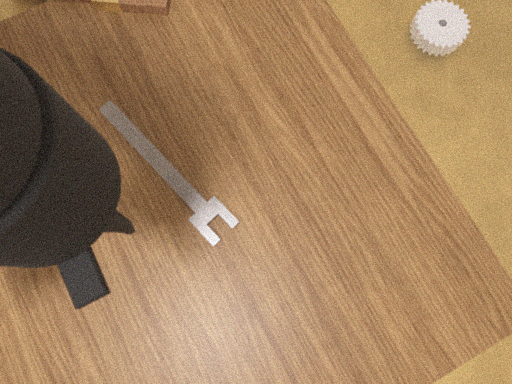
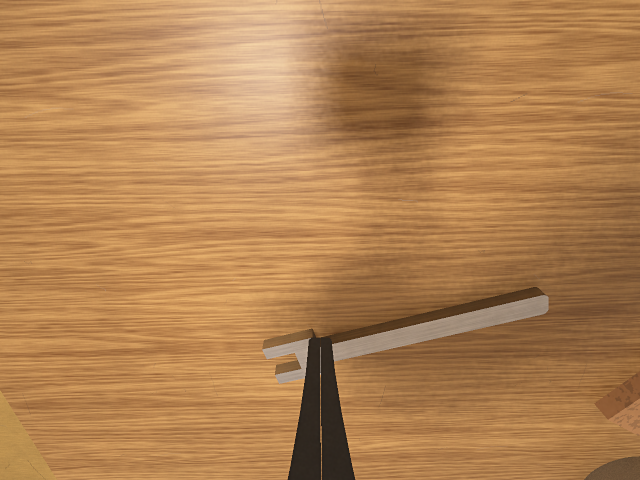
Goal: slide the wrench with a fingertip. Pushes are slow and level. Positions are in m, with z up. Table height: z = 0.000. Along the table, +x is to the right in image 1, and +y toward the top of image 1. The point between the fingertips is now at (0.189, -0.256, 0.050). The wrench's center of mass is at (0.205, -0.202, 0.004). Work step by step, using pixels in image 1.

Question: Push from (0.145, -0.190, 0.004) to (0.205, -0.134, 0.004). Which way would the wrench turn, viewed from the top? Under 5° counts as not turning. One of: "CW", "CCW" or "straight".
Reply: Center of mass: (169, 174)
Path: (102, 160) to (172, 101)
Looking along the push, its line passes 0.050 m left of the center of mass.
Pushing on the left turns it clockwise.
Answer: CW
